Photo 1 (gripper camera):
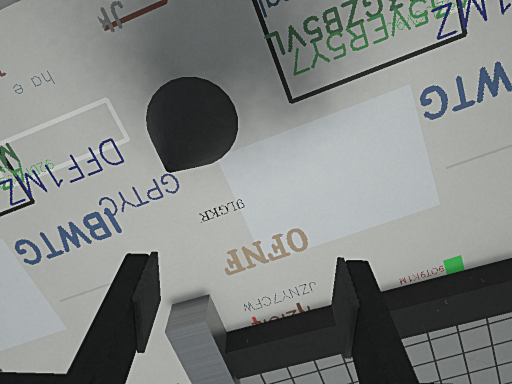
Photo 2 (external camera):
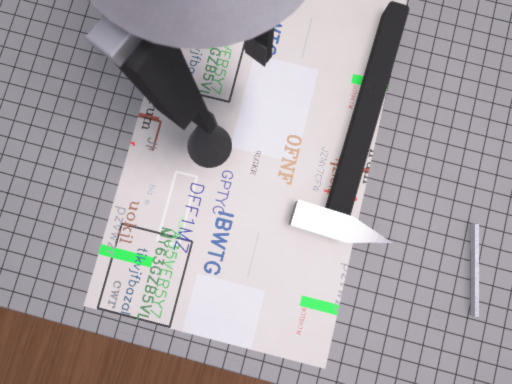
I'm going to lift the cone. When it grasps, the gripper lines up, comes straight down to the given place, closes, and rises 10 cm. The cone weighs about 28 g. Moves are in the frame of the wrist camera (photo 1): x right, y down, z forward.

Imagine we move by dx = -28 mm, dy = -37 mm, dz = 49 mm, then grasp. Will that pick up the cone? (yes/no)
yes

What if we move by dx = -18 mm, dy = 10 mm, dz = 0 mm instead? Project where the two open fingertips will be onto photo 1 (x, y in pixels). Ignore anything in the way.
[94, 311] and [268, 316]

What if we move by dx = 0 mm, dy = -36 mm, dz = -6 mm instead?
[154, 143] and [337, 149]

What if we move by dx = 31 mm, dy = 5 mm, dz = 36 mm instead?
[269, 271] and [403, 275]
